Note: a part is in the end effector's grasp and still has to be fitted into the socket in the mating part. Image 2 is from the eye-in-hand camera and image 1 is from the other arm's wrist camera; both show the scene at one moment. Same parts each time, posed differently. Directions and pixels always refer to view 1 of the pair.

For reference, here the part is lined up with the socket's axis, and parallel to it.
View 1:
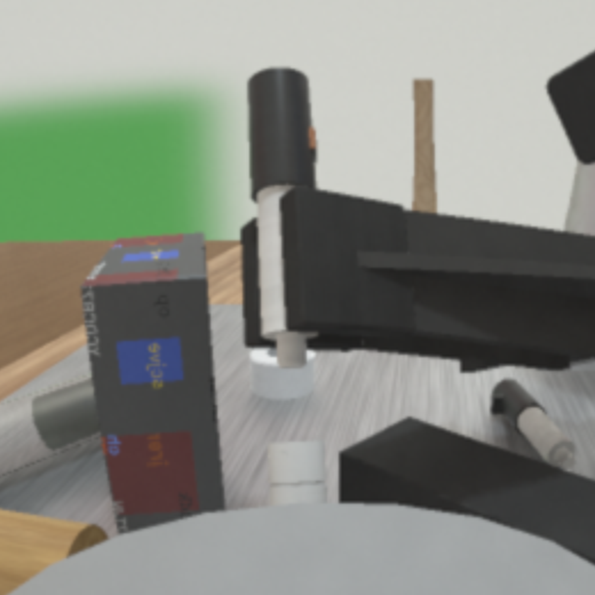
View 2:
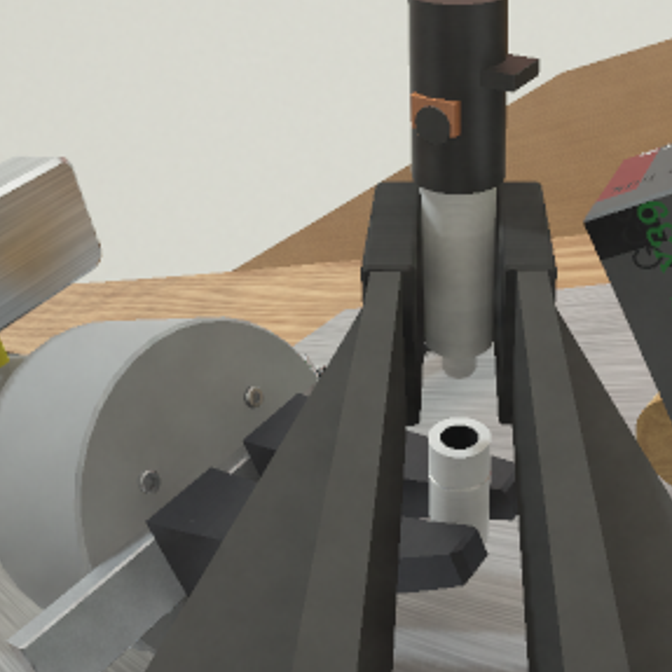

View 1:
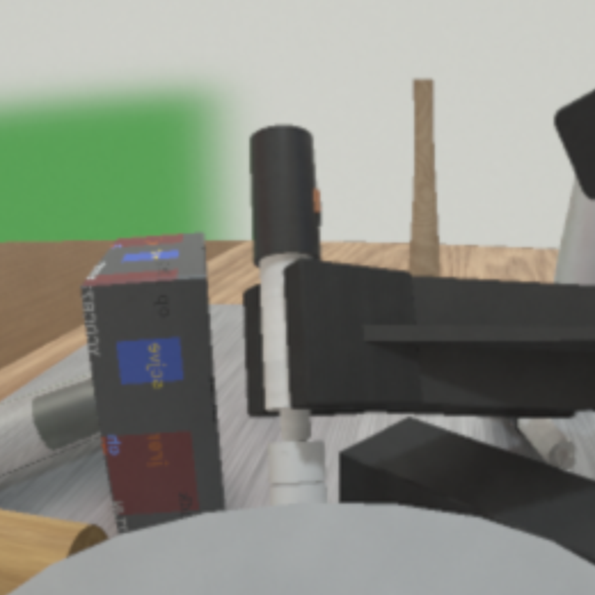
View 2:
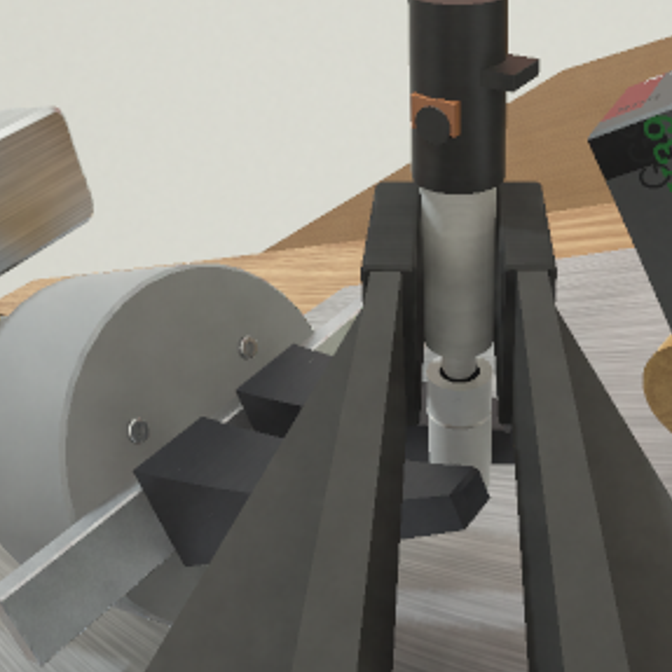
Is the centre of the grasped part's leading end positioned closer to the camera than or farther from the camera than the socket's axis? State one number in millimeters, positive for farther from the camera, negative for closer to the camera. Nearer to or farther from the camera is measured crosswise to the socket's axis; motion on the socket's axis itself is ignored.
0
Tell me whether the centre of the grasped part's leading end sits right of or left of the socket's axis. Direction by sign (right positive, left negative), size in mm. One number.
0
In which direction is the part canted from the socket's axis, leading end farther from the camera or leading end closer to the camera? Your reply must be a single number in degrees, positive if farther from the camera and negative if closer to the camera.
0

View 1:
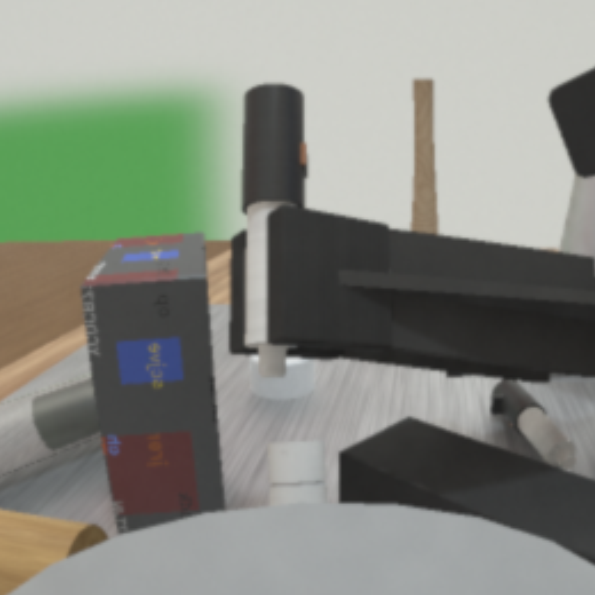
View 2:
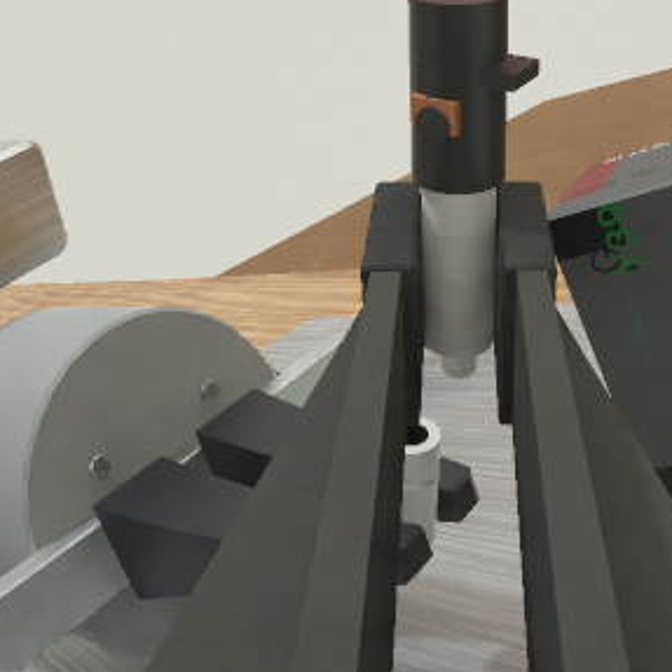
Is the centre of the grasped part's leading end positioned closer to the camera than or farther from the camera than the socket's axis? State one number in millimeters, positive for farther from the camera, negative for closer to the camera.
6
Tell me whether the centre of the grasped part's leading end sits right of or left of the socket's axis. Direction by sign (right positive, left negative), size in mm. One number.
-4
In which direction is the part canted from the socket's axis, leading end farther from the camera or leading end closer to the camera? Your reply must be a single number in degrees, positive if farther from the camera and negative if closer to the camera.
2

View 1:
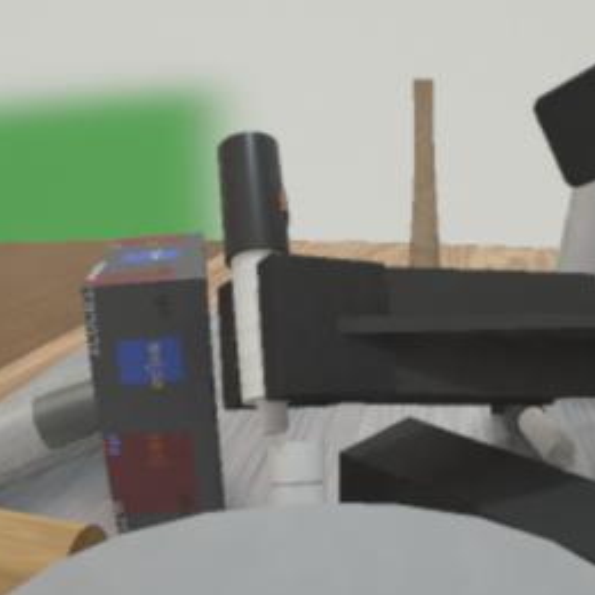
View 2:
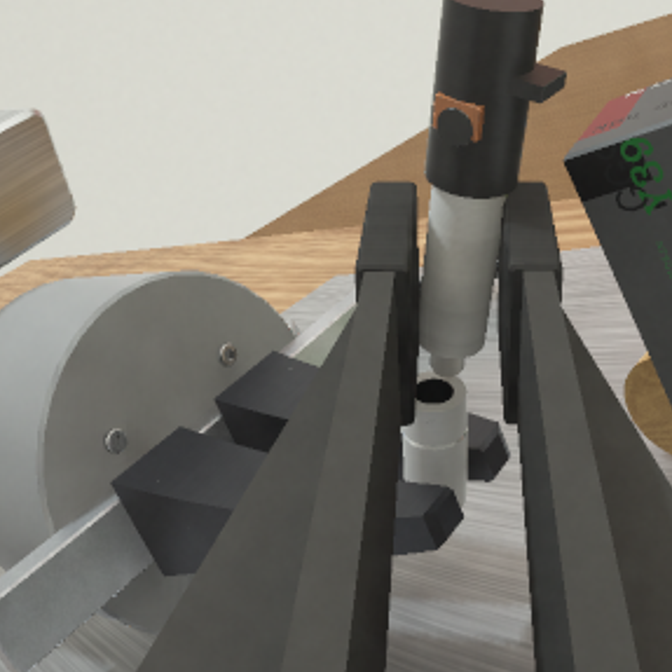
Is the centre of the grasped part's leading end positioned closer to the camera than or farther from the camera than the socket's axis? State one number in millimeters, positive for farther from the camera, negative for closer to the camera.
0
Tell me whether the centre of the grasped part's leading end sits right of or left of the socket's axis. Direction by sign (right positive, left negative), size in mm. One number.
-4
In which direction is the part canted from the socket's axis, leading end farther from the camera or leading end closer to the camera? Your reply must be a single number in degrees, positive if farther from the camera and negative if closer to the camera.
-6

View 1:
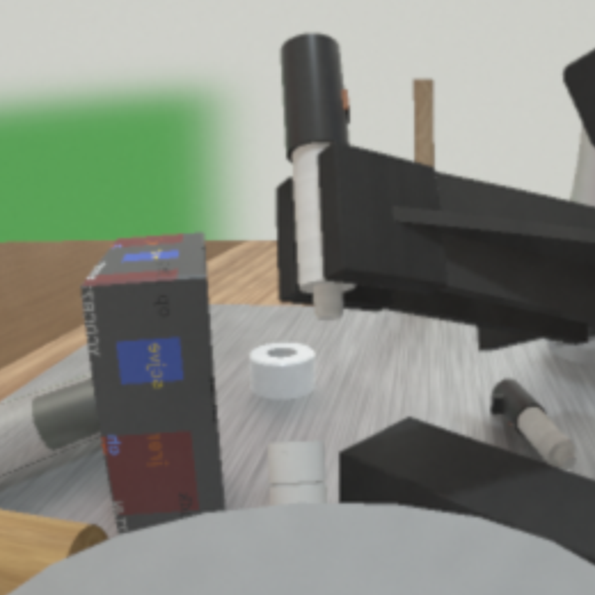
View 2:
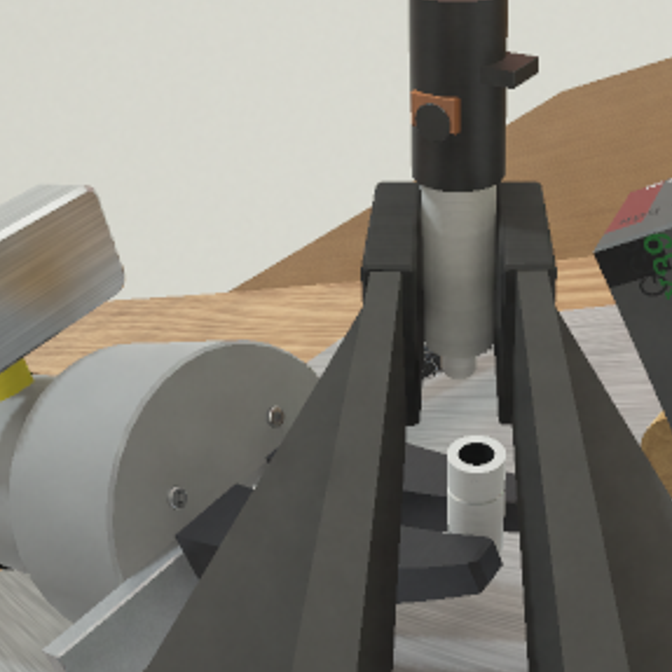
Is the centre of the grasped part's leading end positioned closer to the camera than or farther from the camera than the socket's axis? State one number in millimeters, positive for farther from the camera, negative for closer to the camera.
1
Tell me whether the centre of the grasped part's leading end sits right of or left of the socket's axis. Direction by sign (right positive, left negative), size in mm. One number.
7
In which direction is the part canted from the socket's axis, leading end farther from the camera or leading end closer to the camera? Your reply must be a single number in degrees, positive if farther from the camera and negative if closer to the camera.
0

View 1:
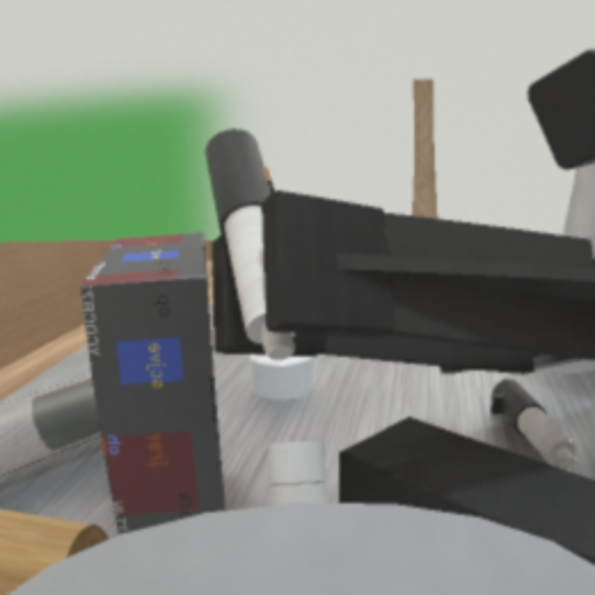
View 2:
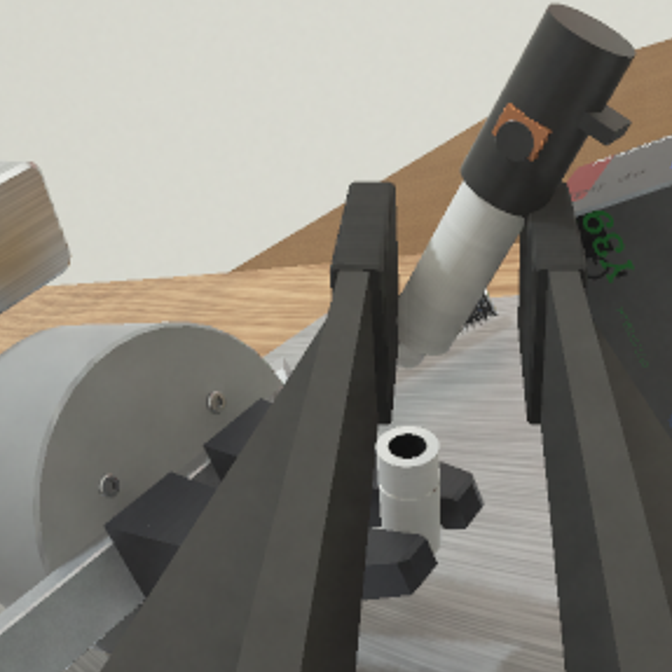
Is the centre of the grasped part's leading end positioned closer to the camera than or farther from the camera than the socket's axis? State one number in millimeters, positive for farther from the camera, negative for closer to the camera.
-1
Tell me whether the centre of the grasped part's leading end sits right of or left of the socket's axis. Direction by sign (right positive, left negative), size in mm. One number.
-2
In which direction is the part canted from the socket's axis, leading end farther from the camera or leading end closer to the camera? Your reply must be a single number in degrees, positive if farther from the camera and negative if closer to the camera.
-24
